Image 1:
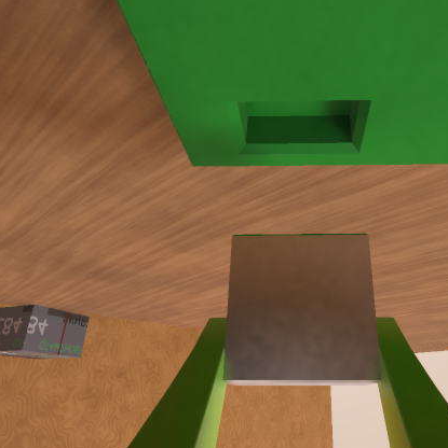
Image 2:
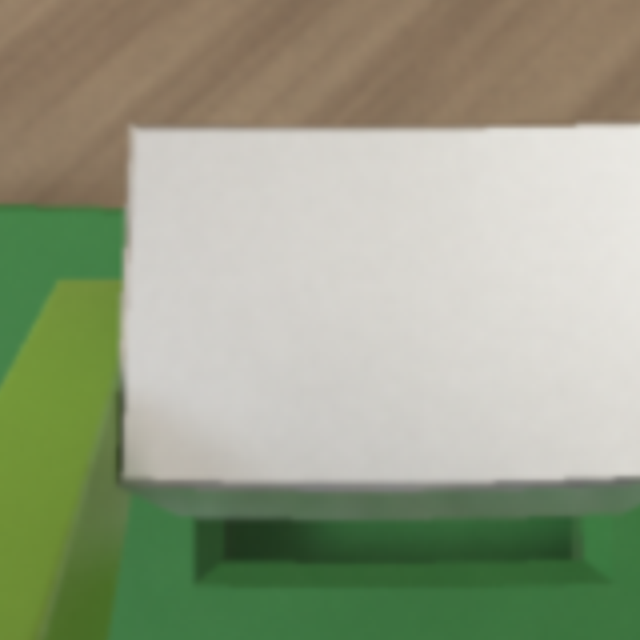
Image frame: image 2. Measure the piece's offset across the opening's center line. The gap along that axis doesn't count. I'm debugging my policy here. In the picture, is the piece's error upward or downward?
Upward

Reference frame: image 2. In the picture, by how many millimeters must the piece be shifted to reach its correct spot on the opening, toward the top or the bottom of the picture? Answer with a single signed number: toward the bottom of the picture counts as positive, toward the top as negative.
+2 mm

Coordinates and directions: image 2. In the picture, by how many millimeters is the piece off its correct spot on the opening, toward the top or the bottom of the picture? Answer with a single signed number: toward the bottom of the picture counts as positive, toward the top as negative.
-2 mm
